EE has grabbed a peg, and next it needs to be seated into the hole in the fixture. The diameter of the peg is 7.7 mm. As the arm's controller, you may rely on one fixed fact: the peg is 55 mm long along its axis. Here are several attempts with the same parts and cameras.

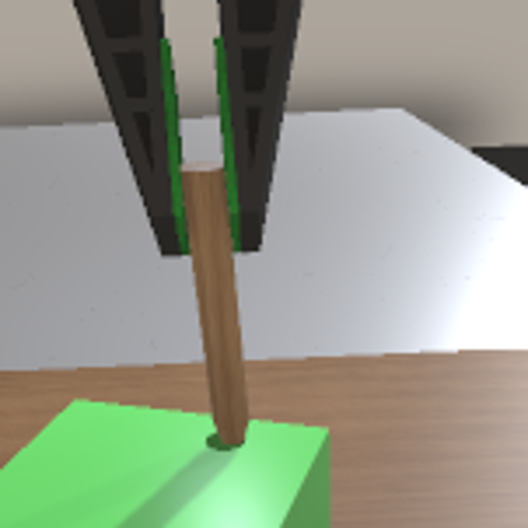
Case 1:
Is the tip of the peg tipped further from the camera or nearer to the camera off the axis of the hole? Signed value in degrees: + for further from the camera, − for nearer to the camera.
0

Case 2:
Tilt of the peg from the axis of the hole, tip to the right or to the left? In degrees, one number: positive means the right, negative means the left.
+2
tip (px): (233, 439)
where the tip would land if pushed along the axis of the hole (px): (233, 440)

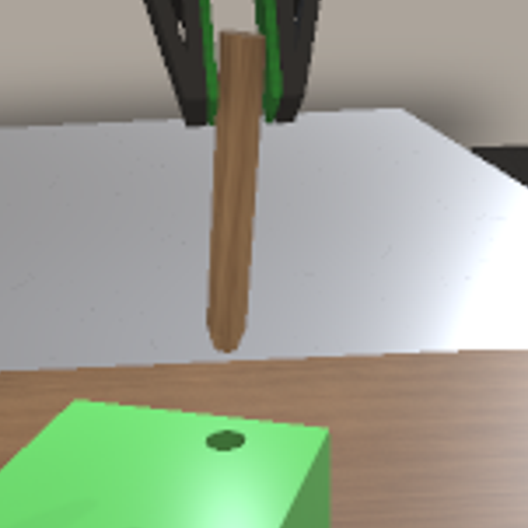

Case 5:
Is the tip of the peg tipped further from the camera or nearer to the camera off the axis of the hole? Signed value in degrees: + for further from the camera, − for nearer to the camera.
0

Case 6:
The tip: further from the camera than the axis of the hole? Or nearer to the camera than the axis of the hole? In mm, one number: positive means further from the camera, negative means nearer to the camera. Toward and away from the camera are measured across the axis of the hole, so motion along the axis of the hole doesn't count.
+0.3

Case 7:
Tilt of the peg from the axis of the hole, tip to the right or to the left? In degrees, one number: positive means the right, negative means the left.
-7
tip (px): (225, 347)
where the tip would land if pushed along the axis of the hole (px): (232, 439)

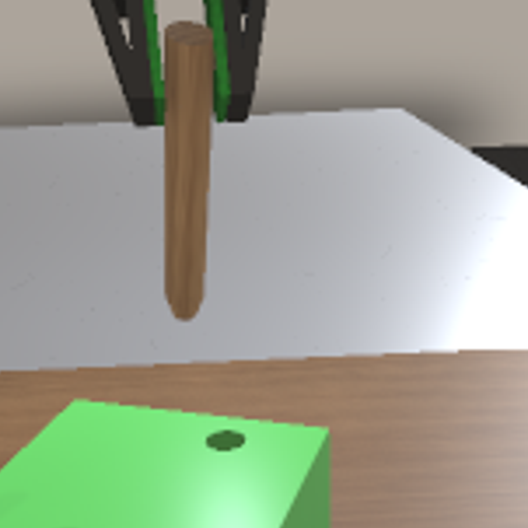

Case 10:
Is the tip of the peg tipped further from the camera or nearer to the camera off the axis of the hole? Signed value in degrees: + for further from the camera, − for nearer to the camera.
+19

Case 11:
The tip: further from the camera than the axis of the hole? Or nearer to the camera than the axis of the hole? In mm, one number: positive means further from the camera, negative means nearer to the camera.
+9.6

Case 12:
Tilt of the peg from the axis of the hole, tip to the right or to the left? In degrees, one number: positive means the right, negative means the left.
-6
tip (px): (184, 313)
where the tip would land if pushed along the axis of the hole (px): (195, 421)

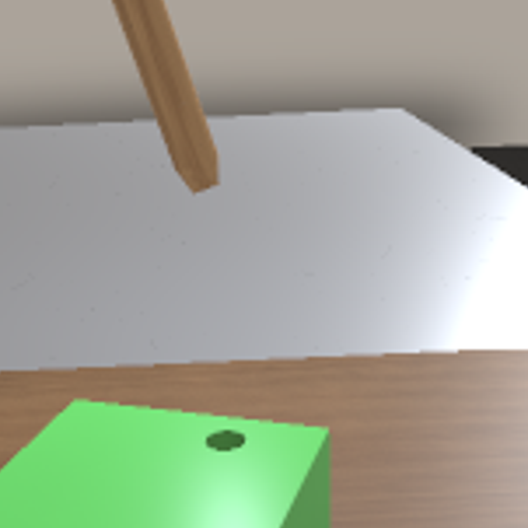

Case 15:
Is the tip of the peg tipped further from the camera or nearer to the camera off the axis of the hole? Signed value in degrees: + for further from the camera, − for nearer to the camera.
-13

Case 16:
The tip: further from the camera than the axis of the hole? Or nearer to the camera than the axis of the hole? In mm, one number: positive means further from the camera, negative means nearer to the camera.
-6.6

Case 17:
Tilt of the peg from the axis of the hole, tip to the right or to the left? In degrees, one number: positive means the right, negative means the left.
+16
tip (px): (206, 189)
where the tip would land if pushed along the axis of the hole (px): (228, 456)

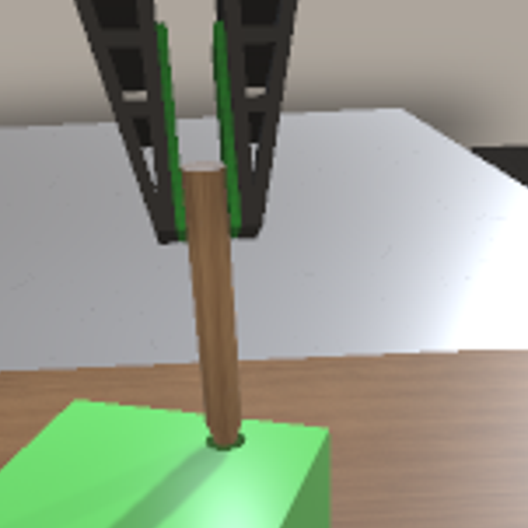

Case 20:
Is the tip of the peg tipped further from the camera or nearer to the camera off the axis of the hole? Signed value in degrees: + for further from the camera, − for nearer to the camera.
0

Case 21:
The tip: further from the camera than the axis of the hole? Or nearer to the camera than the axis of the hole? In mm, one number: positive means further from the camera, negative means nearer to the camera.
0.0

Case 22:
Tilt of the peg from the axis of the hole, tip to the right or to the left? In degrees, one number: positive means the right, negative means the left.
0
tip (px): (225, 439)
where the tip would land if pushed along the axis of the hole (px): (225, 440)

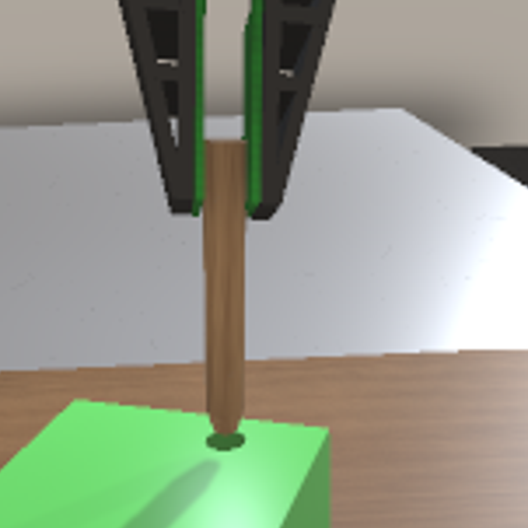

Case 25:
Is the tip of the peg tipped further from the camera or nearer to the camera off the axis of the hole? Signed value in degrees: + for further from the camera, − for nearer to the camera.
-6

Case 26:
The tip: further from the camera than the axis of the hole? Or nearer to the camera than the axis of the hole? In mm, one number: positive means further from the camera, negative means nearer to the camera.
-3.4

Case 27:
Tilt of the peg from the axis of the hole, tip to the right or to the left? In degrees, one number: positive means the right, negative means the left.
-4
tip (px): (225, 430)
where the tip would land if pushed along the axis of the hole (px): (226, 448)

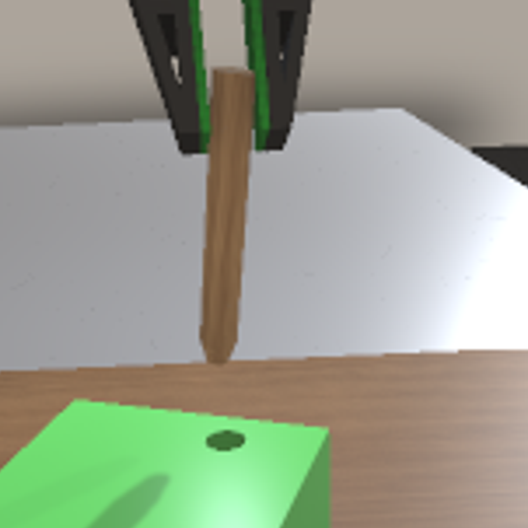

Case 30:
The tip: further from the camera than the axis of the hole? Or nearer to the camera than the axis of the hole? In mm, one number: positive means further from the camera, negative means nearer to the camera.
+8.6

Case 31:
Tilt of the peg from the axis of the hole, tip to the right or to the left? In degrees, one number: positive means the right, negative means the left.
-8
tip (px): (217, 360)
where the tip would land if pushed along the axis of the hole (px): (222, 421)

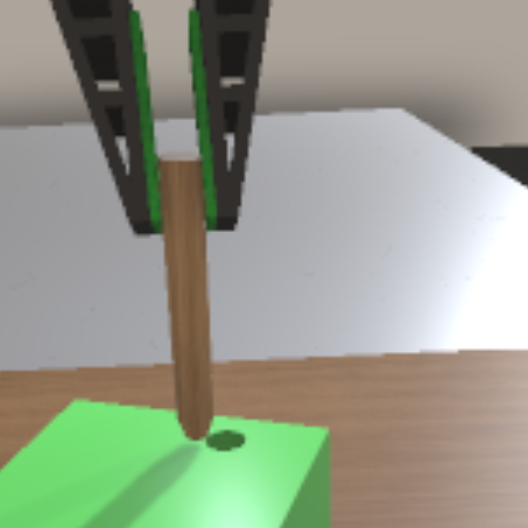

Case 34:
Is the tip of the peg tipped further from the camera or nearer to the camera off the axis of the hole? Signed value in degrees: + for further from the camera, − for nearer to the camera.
-1

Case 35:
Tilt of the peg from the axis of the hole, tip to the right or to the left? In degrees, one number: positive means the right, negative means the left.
-2
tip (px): (196, 434)
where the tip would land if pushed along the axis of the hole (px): (197, 442)
